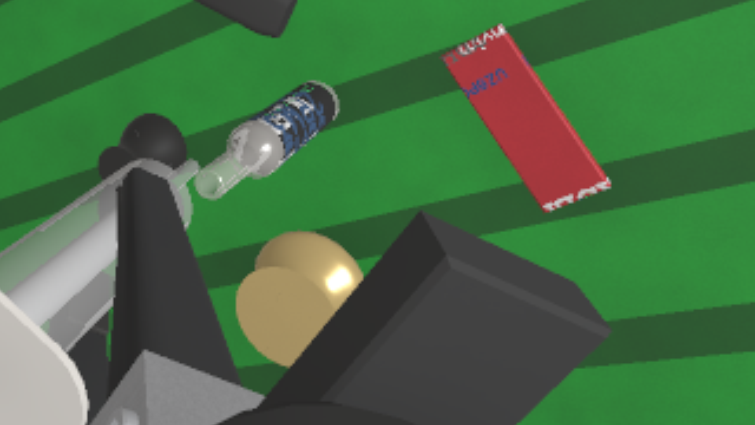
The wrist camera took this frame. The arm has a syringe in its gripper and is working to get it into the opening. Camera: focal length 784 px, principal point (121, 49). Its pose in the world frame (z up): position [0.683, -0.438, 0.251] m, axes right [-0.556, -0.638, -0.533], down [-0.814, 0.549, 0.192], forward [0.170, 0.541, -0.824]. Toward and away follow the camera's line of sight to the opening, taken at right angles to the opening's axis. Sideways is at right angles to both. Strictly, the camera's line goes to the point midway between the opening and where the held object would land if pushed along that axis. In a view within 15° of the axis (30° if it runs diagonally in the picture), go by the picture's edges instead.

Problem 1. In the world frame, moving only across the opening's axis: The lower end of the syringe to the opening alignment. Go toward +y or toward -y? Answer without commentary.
+y

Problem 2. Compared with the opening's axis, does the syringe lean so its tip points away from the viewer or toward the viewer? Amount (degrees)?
5.9° away

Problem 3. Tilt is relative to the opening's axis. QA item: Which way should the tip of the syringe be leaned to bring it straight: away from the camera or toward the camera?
The tip should be leaned 5.9° toward the camera.

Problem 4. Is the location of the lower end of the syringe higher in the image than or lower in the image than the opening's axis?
higher

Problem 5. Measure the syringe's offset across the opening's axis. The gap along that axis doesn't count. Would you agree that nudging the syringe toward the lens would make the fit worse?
Yes

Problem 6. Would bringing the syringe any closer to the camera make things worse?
Yes

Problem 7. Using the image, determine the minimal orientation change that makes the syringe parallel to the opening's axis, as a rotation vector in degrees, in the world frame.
[-6, 3, 0]

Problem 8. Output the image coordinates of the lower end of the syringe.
(192, 166)

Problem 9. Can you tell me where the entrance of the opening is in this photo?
(208, 185)

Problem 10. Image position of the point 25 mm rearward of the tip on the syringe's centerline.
(149, 202)

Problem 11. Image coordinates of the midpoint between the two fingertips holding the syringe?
(112, 232)

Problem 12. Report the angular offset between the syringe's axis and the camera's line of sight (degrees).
27.9

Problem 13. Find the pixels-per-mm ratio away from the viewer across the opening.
3.3

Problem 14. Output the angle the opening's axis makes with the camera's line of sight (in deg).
33.7

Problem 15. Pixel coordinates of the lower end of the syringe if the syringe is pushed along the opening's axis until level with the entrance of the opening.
(213, 151)

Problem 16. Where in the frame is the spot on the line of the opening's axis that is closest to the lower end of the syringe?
(186, 201)

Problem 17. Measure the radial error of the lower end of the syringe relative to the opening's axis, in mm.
9.3
